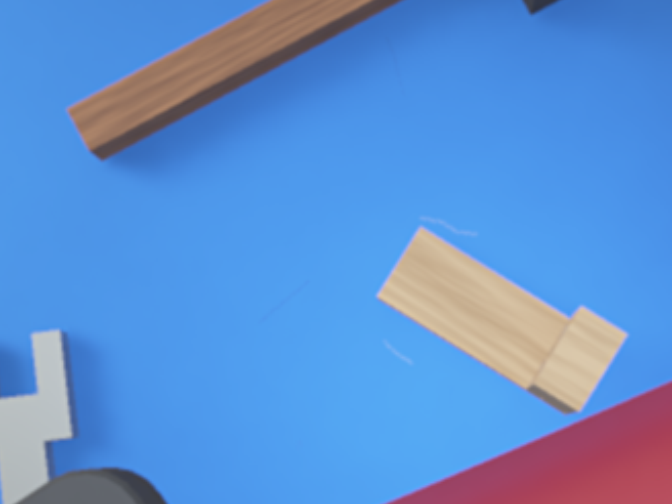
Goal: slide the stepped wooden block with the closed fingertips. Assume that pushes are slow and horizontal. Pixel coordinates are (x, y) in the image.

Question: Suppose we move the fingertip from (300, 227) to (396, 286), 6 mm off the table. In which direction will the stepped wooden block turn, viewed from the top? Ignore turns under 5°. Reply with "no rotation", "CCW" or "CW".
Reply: no rotation
